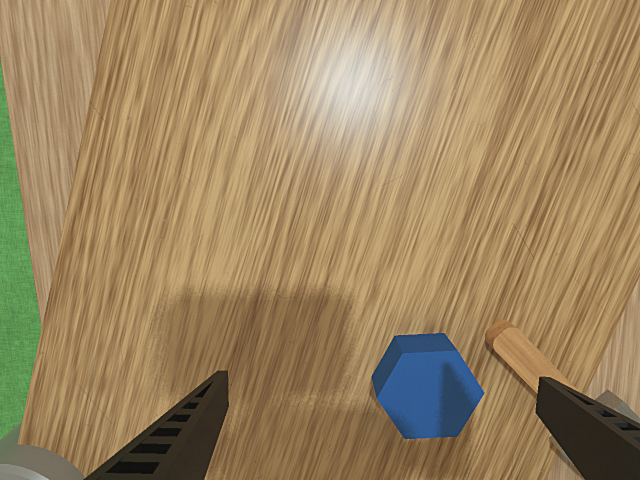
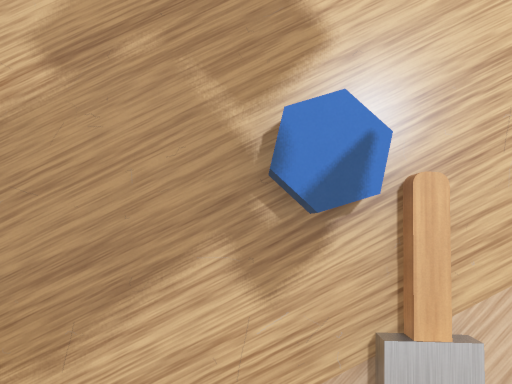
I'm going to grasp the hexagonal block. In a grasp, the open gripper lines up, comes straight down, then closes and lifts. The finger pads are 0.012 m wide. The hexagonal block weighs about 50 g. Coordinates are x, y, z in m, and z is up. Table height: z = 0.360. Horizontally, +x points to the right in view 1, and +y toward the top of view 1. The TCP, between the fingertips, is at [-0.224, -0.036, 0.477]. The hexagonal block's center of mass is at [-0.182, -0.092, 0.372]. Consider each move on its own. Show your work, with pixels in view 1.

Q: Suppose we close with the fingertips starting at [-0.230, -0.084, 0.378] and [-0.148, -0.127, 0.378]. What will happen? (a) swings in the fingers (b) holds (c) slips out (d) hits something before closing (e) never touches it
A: Open fingertips: [343, 375] and [484, 445]
Their height above the table: 0.018 m
Way in: clear.
The fingers overlap it by 0.006 m from their tips.
Width at the pads: 0.051 m
Once gripped, the pads press on it head-on.
Weight: about 50 g
Center of mass: [425, 384], 0.015 m horizontally from the middle of where it's gripped
The pads can hold that.
Answer: b

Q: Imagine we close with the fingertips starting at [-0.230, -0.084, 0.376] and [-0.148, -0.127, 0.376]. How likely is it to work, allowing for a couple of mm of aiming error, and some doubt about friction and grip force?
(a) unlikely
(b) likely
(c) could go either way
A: Open fingertips: [342, 373] and [483, 443]
Their height above the table: 0.016 m
Way in: clear.
The fingers overlap it by 0.008 m from their tips.
Width at the pads: 0.050 m
Once gripped, the pads press on it head-on.
Weight: about 50 g
Center of mass: [425, 384], 0.015 m horizontally from the middle of where it's gripped
The pads can hold that.
Answer: b

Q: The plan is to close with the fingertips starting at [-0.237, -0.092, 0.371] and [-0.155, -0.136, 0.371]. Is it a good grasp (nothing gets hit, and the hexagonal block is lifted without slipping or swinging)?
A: Open fingertips: [329, 383] and [467, 450]
Their height above the table: 0.011 m
Way in: clear.
The fingers overlap it by 0.013 m from their tips.
They meet a corner or a slope.
That's too steep for friction to hold.
Answer: No

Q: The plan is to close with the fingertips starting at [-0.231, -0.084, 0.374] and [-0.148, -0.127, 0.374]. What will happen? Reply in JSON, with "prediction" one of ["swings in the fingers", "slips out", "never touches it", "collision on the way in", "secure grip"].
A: Open fingertips: [341, 373] and [481, 440]
Their height above the table: 0.014 m
Way in: clear.
The fingers overlap it by 0.011 m from their tips.
Width at the pads: 0.051 m
Once gripped, the pads press on it head-on.
Weight: about 50 g
Center of mass: [425, 384], 0.015 m horizontally from the middle of where it's gripped
The pads can hold that.
Answer: {"prediction": "secure grip"}

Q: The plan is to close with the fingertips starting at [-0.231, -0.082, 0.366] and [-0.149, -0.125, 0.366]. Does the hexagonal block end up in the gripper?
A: Open fingertips: [339, 363] and [475, 430]
Their height above the table: 0.006 m
Way in: clear.
The fingers overlap it by 0.018 m from their tips.
Width at the pads: 0.050 m
Once gripped, the pads press on it head-on.
Weight: about 50 g
Center of mass: [425, 384], 0.014 m horizontally from the middle of where it's gripped
The pads can hold that.
Answer: Yes

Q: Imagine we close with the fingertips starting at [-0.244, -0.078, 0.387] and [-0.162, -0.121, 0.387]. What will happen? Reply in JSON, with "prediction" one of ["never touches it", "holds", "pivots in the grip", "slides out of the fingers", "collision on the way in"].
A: Open fingertips: [317, 373] and [466, 446]
Their height above the table: 0.027 m
Way in: clear.
Between the pads: nothing. They close 0.003 m short of it.
Answer: {"prediction": "never touches it"}

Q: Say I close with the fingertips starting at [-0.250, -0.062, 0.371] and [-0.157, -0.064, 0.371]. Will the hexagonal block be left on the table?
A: Open fingertips: [307, 335] and [470, 338]
Their height above the table: 0.011 m
Way in: clear.
The fingers overlap it by 0.013 m from their tips.
They only catch its edge, so the first finger pushes it aside.
Answer: Yes.
